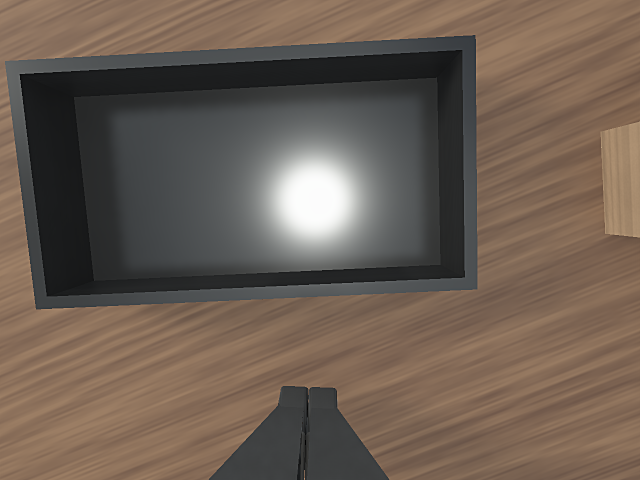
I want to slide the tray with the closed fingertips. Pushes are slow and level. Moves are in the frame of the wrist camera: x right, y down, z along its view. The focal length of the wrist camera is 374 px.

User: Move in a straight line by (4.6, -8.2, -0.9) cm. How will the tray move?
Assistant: It slides, and turns counterclockwise by about 30° (seen from above).

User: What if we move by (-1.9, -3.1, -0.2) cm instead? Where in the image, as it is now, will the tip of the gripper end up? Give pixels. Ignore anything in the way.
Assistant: (256, 328)

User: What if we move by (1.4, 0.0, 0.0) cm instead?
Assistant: (345, 409)
